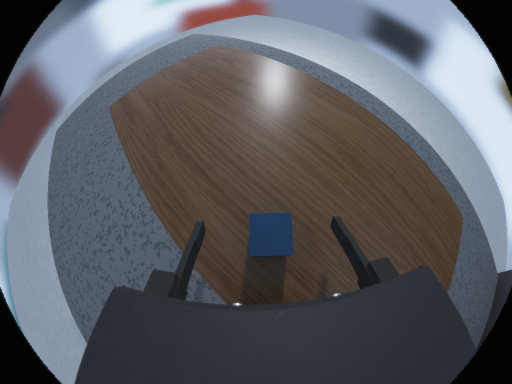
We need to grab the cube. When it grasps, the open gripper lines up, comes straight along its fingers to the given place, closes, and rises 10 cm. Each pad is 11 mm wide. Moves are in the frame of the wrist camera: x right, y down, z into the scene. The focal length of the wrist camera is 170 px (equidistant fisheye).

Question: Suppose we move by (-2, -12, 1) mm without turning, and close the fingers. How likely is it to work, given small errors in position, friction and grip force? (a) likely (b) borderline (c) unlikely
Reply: a

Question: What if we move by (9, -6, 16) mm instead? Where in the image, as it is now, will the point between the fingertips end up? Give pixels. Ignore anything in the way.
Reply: (279, 214)

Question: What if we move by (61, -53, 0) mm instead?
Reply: (344, 156)
